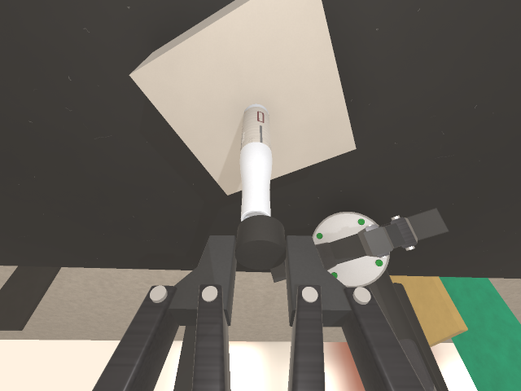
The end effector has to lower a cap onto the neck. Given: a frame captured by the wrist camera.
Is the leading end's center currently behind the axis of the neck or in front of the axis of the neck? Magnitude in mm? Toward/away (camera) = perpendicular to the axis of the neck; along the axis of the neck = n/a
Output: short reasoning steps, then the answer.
Leading end at (260, 230), neck at (255, 220)
Gap along the axis ≈ 7.2 mm
Pushed straight on, it lands at (260, 216)
Its miss has a component of 3.2 px toward the viewer
Scale that way ≈ 1.49 px/mm
Offset = 3.2 / 1.49 = 2.1 mm
Answer: 2.1 mm in front
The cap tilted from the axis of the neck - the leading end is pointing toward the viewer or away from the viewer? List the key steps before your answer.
Leading end at (260, 230)
10 mm back along its center line: (260, 251)
If it were straight, that would be at (261, 252)
The difference has a component of 0.8 px toward the viewer
At about 1.44 px/mm, that's 0.8 / 1.44 = 0.6 mm
Its back end leans asin(0.6 / 10) = 3° that way, so its leading end points away from the viewer
Answer: away
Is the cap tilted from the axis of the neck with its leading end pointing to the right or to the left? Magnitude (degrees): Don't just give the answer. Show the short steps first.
Leading end at (260, 230)
10 mm back along its center line: (260, 251)
If it were straight, that would be at (261, 252)
The difference has a component of 0.6 px to the left
At about 2.66 px/mm, that's 0.6 / 2.66 = 0.2 mm
Its back end leans asin(0.2 / 10) = 1° that way, so its leading end points to the right
Answer: 1 deg right
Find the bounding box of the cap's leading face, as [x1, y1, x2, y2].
[237, 214, 284, 244]
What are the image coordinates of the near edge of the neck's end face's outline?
(255, 210)
